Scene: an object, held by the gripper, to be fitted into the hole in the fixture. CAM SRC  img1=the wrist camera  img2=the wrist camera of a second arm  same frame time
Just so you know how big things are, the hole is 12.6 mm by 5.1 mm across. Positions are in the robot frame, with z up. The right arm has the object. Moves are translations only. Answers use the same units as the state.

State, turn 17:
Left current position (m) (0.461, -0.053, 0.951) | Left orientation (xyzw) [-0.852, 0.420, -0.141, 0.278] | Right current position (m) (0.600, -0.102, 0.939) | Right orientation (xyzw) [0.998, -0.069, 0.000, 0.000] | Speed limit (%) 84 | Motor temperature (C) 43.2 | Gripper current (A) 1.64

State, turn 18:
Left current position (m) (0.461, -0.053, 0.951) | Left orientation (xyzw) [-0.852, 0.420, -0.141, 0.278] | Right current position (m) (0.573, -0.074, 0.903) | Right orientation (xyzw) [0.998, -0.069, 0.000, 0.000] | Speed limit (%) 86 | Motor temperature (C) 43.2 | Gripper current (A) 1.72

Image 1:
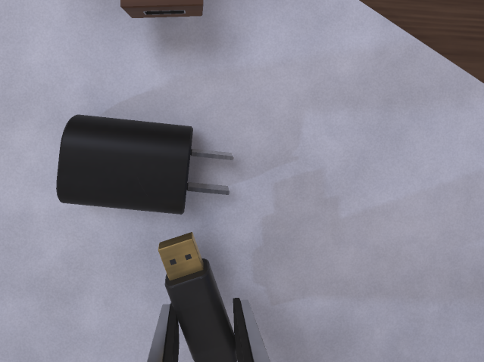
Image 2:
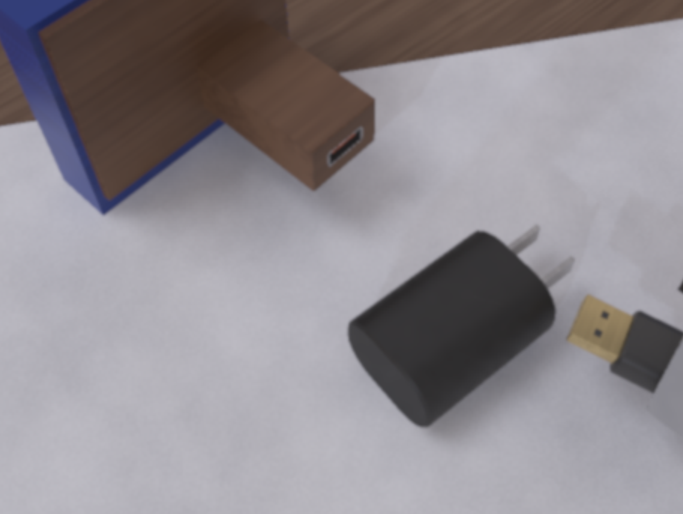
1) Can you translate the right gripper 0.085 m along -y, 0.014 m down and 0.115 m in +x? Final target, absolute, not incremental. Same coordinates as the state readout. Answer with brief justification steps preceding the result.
Now at (0.573, -0.074, 0.903)
Move by (0.115, -0.085, -0.014)
x: 0.573 + 0.115 = 0.688
y: -0.074 - 0.085 = -0.159
z: 0.903 - 0.014 = 0.889
So: (0.688, -0.159, 0.889)
